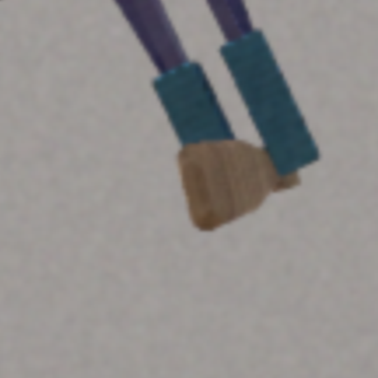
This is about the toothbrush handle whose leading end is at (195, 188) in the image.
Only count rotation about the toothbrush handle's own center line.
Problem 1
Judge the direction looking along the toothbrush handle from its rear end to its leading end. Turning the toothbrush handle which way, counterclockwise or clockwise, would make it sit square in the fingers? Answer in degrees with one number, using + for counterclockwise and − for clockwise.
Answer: -11

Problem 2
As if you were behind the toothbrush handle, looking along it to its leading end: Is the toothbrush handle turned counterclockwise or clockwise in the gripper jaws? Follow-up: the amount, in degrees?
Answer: 11° counterclockwise

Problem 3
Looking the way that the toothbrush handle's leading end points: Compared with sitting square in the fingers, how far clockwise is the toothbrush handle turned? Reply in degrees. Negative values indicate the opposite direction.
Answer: -11
